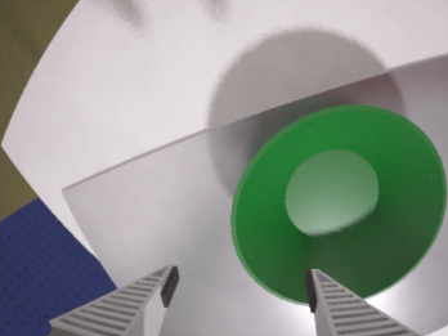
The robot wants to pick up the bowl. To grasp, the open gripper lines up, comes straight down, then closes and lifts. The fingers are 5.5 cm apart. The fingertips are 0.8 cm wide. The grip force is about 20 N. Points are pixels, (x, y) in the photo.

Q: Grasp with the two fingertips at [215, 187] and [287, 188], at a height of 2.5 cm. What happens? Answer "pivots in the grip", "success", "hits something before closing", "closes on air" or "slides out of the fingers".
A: pivots in the grip
